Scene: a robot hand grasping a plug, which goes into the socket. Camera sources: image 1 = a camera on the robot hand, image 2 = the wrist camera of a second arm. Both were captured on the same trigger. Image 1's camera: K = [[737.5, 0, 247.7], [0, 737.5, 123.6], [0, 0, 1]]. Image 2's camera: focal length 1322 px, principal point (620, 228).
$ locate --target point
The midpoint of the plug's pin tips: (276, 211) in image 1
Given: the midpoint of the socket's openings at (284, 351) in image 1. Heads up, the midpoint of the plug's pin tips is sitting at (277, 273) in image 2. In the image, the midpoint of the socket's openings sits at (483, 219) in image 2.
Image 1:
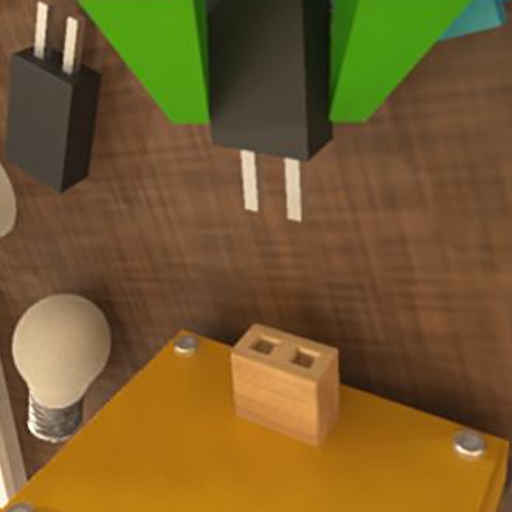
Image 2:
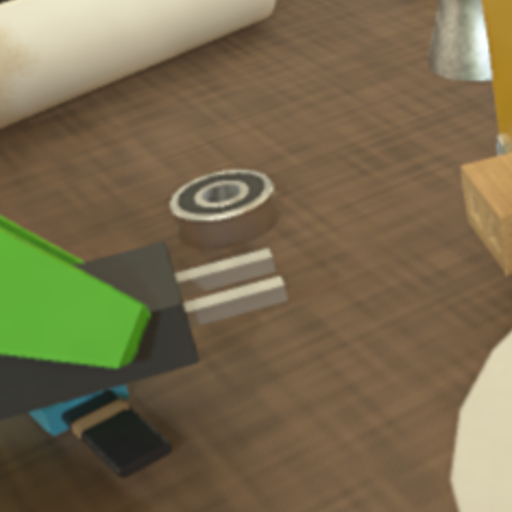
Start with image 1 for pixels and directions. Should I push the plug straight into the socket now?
Yes. It's lined up and straight, so push it straight in.
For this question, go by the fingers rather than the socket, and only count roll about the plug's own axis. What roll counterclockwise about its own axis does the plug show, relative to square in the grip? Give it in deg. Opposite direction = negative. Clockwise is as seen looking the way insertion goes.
-31
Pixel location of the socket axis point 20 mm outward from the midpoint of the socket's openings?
(279, 255)
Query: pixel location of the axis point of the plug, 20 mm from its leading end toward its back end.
(269, 97)
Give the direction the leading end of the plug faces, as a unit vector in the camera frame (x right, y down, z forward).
[0.07, 0.92, 0.38]
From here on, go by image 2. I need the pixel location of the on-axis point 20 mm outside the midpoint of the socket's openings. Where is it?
(342, 258)
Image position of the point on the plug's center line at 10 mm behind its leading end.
(201, 295)
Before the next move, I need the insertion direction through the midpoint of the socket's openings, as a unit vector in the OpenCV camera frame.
[0.91, -0.26, 0.31]
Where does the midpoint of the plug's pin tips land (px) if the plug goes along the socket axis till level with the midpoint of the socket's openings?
(482, 217)
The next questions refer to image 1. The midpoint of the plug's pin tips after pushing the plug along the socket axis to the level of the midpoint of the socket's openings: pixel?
(283, 352)
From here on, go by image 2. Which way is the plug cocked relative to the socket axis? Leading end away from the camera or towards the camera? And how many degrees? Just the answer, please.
0 degrees
